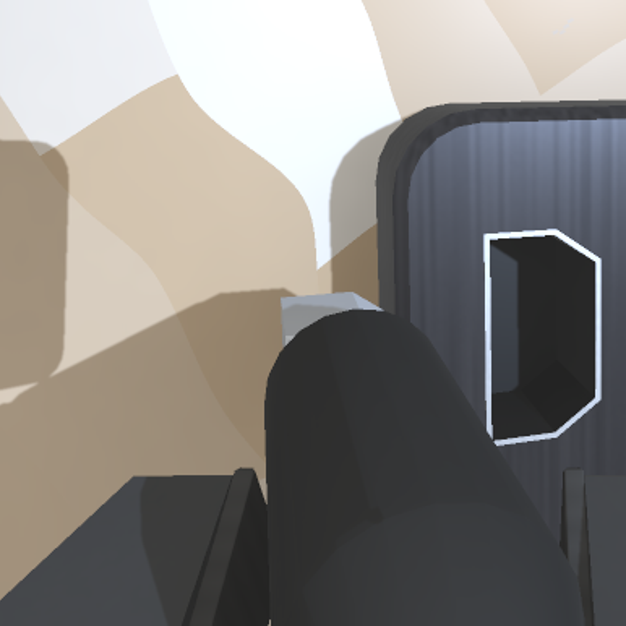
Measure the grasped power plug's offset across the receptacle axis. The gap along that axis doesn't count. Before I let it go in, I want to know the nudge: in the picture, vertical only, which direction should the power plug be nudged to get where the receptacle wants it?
Up
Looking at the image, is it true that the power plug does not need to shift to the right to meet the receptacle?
No
